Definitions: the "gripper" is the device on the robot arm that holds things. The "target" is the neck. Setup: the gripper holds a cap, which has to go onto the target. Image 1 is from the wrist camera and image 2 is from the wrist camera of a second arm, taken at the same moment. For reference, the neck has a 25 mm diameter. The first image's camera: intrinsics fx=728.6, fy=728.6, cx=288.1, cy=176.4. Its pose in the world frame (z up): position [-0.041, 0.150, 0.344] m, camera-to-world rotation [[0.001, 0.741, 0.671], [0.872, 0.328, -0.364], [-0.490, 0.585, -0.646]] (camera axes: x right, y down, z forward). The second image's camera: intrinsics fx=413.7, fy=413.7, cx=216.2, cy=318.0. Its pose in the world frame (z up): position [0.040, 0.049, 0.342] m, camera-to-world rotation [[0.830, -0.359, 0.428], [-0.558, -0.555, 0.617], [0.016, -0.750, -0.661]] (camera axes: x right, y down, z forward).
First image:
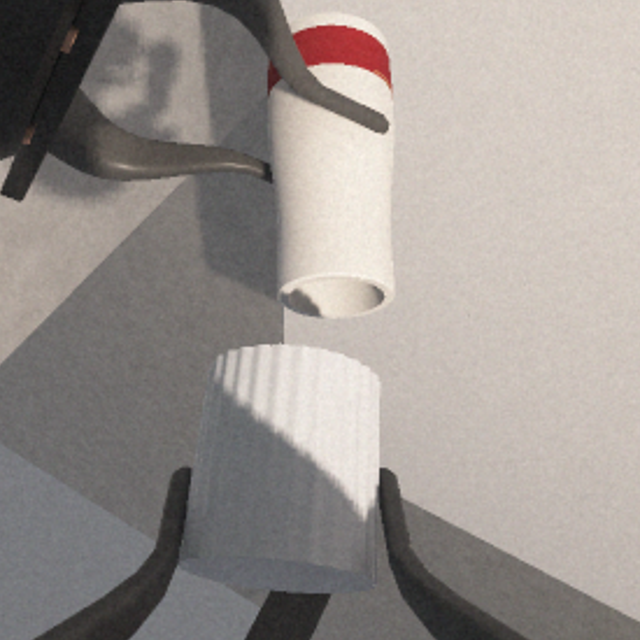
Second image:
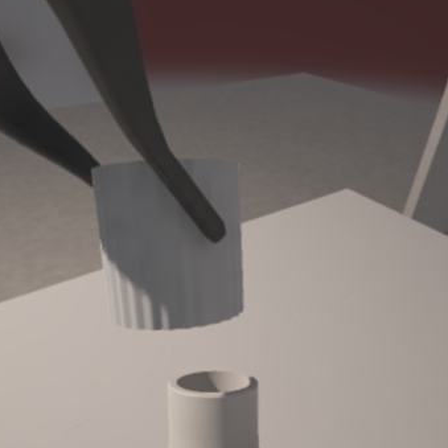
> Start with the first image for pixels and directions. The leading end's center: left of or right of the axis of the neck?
left
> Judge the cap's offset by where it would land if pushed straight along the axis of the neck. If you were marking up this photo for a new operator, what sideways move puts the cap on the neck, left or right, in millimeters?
Right, 9 mm
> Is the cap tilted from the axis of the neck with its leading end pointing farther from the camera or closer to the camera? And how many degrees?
farther, 5.8 degrees
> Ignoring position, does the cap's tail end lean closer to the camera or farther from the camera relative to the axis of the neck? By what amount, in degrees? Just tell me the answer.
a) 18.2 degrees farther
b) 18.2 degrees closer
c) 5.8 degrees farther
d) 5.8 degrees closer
d
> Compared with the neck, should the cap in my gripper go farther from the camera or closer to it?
It should go farther from the camera.
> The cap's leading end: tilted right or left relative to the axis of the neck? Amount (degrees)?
right, 4.7 degrees
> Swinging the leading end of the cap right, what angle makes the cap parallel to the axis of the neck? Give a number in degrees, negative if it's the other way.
-4.7
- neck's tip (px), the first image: (336, 298)
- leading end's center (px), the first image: (293, 380)
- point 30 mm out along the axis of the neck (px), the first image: (341, 446)
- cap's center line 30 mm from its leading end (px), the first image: (277, 565)
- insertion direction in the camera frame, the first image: [0.00, -0.85, 0.52]
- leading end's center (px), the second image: (177, 311)
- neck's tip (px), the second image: (213, 380)
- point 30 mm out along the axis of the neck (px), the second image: (212, 271)
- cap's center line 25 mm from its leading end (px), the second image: (168, 199)
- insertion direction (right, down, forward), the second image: [0.01, 0.99, 0.14]
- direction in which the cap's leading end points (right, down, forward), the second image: [0.05, 0.96, 0.26]
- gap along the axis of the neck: 21 mm
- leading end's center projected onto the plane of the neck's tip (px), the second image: (179, 399)
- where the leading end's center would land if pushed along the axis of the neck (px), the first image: (293, 270)
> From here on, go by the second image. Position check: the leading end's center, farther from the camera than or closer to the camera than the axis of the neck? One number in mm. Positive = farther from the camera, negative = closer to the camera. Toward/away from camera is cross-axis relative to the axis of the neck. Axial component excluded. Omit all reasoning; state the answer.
-15
